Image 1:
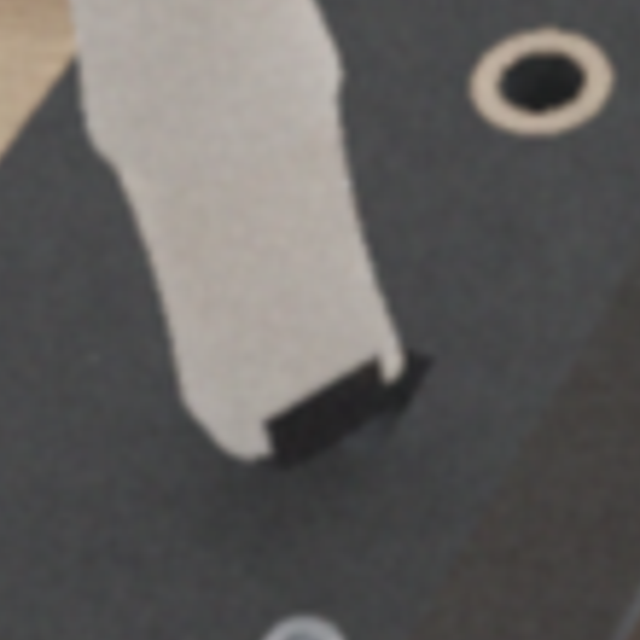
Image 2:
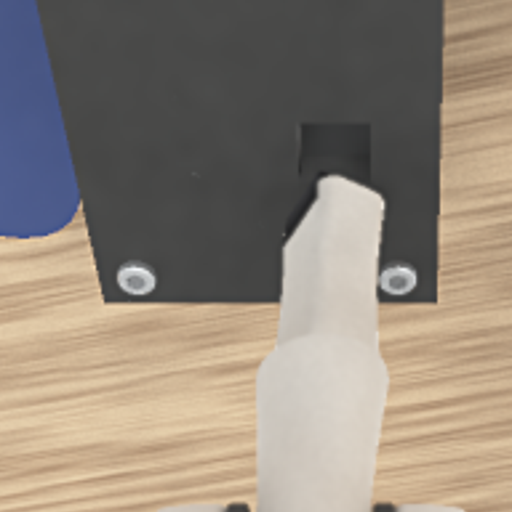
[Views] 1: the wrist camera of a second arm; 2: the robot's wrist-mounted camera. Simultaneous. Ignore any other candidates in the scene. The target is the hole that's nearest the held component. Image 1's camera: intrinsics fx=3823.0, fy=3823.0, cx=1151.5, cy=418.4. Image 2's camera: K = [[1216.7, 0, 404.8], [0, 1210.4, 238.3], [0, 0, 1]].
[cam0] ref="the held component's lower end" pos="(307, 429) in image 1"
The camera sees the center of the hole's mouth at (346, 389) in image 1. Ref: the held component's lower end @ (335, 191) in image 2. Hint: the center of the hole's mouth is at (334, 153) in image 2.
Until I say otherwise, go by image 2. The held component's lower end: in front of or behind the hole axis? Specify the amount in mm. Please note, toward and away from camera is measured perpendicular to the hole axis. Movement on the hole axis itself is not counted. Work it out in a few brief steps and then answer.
Image 2: tip at (335, 191), hole at (334, 153)
Image 1: tip at (307, 429), hole at (346, 389)
Let g be the gap along the axis, d the offset away from image 2's camera, and s the offset to the right in image 2
s ≈ 0.5 mm
In image 2 it looks 5.0 mm out along the axis: 0.6 g + 0.8 d = 5.0
In image 1 it looks -2.0 mm out along the axis: 0.64 g - 0.55 d - 0.53 s = -2.0
Solving: g = 1.6 mm, d = 5.0 mm
So: Behind, 5.0 mm
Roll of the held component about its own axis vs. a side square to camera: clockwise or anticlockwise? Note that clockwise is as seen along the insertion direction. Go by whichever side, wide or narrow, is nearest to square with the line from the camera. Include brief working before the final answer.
Across its tip, its midline runs from (319, 184) to (351, 198)
Square to the camera, that would run from (317, 190) to (353, 193)
So it's rolled about 25° clockwise
So: Clockwise
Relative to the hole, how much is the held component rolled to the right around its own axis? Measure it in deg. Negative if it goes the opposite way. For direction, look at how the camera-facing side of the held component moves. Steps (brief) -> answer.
Across its tip, its midline runs from (319, 184) to (351, 198)
Matched to the hole, that would run from (317, 191) to (353, 191)
So it's rolled about 30° to the right
So: +30
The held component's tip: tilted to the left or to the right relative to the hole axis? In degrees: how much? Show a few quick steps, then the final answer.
Tip at (335, 191)
30 mm back along its center line: (323, 363)
If it were straight, that would be at (323, 363)
The difference has a component of 0.0 px to the left
At about 9.18 px/mm, that's 0.0 / 9.18 = 0.0 mm
Its rear end leans asin(0.0 / 30) = 0° that way
So: 0°
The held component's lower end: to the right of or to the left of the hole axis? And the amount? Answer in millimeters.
Right, 0.5 mm
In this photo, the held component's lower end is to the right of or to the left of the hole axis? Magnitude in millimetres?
Right, 0.5 mm
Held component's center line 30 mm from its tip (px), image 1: (222, 125)
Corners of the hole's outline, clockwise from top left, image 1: (317, 322), (437, 358), (375, 458), (253, 420)
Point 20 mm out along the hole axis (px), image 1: (294, 193)
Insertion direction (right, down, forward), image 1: [0.00, 0.62, 0.79]
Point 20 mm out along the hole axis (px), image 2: (326, 258)
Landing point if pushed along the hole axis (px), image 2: (336, 184)
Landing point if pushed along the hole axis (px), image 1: (311, 444)
